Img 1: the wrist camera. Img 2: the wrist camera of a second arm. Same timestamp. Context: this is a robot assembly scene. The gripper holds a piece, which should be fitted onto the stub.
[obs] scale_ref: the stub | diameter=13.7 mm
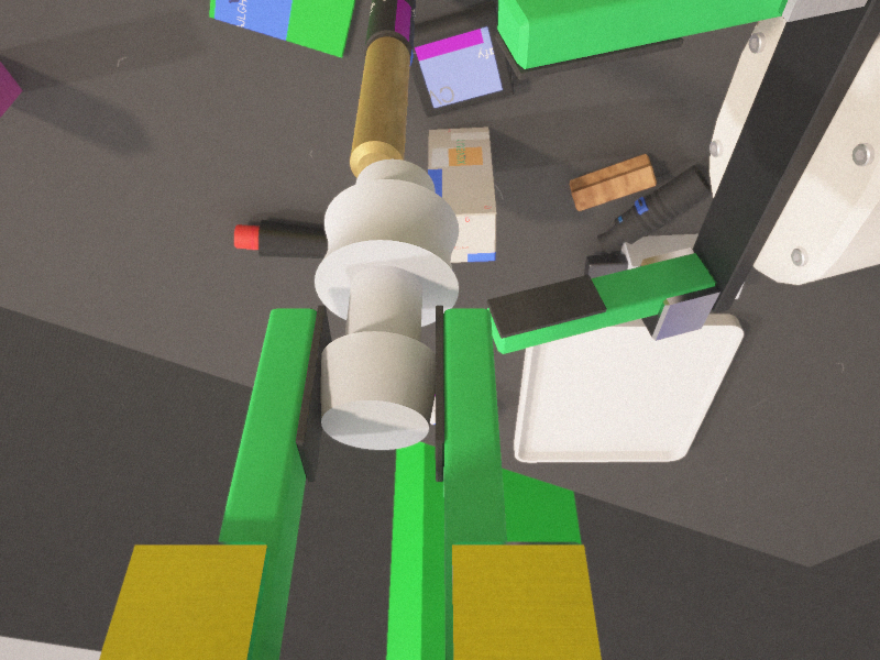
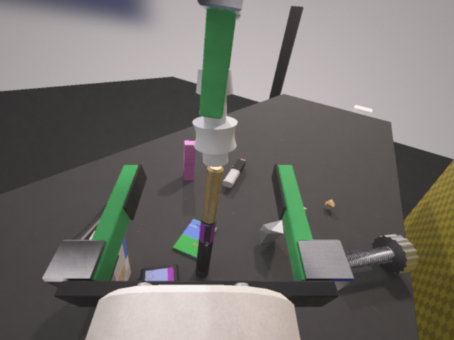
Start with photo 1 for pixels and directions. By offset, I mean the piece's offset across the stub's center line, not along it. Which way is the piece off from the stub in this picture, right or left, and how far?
Right, 5.1 mm

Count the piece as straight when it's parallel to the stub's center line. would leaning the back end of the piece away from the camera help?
no

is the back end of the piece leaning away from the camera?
yes

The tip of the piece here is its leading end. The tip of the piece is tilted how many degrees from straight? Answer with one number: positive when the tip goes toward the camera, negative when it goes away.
+7°
